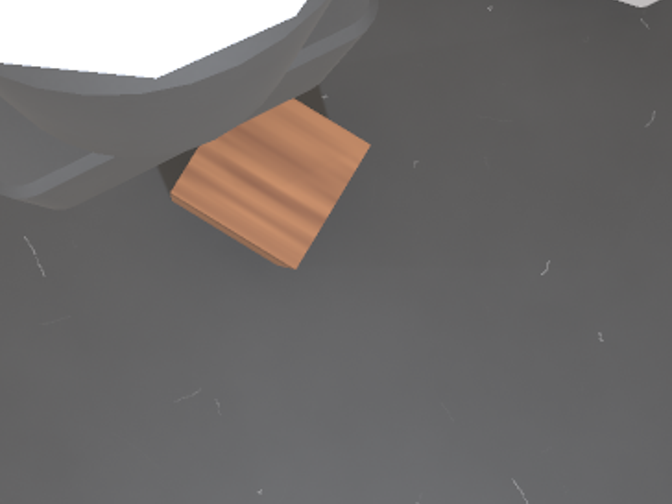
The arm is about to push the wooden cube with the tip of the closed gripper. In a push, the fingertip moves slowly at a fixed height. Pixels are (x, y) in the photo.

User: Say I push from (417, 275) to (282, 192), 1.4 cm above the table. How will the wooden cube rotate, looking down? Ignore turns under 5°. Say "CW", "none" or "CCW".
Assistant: none
